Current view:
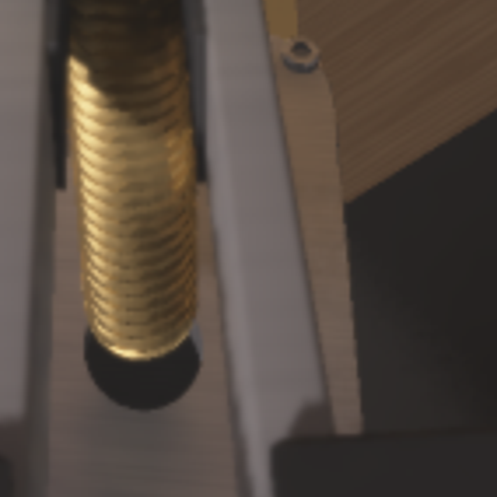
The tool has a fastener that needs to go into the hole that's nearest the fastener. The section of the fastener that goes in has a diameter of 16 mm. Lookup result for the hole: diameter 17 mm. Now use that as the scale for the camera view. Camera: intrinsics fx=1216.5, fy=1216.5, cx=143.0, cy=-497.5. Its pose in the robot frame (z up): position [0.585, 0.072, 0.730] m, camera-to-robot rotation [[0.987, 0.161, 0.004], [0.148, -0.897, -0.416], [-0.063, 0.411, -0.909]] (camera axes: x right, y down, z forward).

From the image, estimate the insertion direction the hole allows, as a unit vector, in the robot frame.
[0.12, -0.99, 0.00]
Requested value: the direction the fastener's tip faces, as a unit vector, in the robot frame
[0.18, -0.98, 0.02]
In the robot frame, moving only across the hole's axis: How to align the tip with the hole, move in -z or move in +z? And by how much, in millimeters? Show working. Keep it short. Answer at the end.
Move right ≈ 0.5 mm, along [0.99, 0.12, -0.02]
Move away from the camera ≈ 1.9 mm, along [-0.02, 0.00, -1.00]
z: 0.5 × -0.02 + 1.9 × -1.0 = -1.9 mm
=> -z, 1.9 mm
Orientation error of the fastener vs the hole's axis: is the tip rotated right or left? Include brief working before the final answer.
Tip at (141, 302)
50 mm back along its center line: (127, 26)
If it were straight, that would be at (154, 35)
The difference has a component of 27.1 px left
At about 8.35 px/mm, that's 27.1 / 8.35 = 3.2 mm
Its tail end leans asin(3.2 / 50) = 4° that way, so its tip points right
=> Right
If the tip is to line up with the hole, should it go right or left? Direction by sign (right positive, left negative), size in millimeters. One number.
0.5
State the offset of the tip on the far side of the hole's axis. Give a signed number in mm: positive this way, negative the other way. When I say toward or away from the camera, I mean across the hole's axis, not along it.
-1.9
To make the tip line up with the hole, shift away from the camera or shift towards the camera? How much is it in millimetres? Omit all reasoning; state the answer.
Away, 1.9 mm
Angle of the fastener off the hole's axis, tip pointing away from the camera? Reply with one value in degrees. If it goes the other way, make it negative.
-1
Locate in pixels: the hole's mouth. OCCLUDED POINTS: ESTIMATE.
(143, 345)
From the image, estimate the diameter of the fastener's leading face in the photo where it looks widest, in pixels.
107 px
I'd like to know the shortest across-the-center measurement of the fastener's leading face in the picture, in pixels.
104 px
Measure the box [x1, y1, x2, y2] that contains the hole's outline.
[83, 285, 202, 410]
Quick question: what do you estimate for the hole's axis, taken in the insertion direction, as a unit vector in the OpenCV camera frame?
[-0.03, 0.91, 0.41]
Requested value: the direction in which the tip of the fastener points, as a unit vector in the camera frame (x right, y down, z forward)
[0.03, 0.92, 0.39]
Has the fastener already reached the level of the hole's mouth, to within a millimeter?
No
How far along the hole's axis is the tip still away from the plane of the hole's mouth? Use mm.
12.4 mm
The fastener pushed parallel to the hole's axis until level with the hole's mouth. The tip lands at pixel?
(139, 359)
